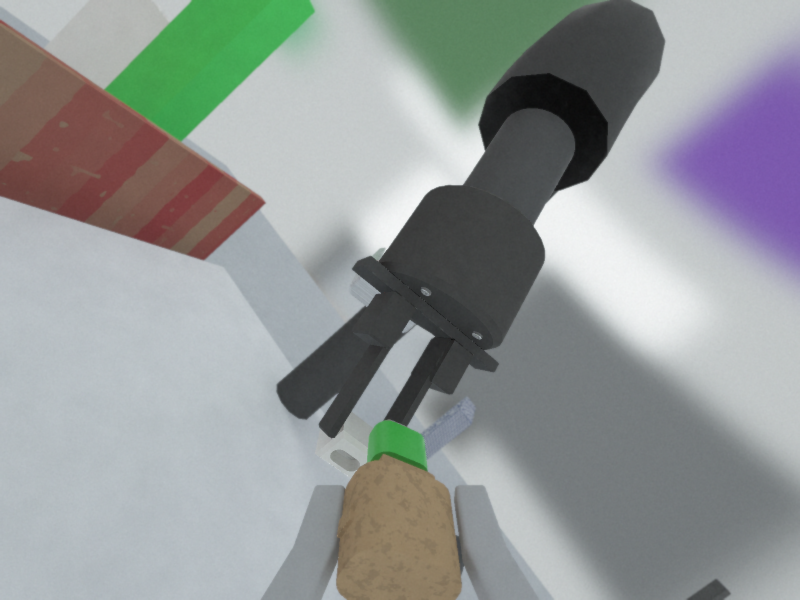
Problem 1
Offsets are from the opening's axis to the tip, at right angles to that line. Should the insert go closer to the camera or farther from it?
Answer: Farther
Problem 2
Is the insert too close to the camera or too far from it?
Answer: Too close
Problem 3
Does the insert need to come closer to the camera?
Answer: No.
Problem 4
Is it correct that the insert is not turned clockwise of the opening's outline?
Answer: Yes
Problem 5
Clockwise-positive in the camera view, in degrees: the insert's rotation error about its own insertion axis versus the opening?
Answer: -17°
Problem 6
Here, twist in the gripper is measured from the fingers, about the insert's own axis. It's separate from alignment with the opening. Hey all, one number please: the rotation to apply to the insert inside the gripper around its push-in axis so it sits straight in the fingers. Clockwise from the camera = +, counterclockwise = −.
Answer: -29°
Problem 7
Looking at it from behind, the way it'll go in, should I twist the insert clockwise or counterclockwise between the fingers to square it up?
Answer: counterclockwise
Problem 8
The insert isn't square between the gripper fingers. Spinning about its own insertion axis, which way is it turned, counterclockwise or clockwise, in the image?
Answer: clockwise
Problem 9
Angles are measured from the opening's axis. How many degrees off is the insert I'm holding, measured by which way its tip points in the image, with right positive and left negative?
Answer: 2°
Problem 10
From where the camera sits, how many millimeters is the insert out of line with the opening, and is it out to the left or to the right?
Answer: 20.3 mm, to the right
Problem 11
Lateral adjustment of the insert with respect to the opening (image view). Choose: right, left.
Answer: Left
